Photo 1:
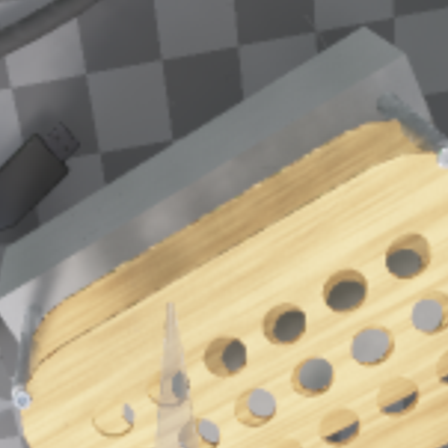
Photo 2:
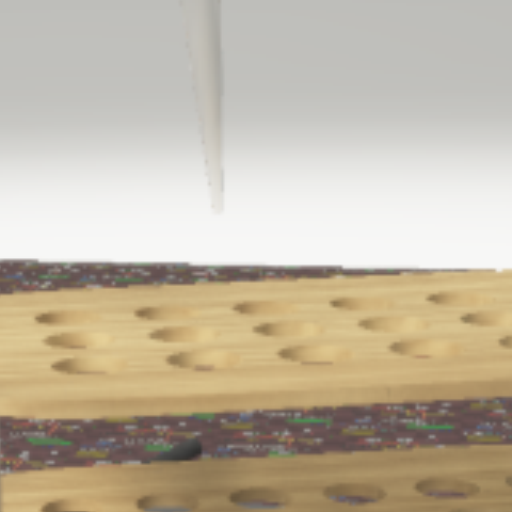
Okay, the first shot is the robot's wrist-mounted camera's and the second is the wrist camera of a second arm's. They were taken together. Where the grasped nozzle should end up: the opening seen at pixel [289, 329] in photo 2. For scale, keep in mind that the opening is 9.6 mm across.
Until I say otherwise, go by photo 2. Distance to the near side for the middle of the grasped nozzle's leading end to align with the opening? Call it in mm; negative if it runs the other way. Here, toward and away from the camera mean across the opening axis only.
32
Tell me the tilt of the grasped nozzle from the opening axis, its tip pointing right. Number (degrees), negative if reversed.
5
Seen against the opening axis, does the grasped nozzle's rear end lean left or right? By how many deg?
5° left
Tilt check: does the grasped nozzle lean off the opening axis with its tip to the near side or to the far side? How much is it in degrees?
10° to the far side
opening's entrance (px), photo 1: (255, 408)
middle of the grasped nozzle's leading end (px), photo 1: (170, 305)
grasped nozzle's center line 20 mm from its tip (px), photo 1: (173, 363)
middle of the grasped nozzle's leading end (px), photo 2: (218, 212)
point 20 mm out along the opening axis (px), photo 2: (294, 174)
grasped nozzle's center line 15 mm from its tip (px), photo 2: (210, 112)
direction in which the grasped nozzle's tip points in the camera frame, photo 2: [0.14, 0.85, 0.51]
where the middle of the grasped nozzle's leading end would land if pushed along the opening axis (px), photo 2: (217, 283)
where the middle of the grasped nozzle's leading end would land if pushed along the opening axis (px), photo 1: (167, 287)
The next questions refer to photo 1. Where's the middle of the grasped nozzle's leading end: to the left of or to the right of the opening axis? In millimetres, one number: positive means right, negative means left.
-12
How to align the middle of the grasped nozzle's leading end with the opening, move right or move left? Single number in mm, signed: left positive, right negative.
-12
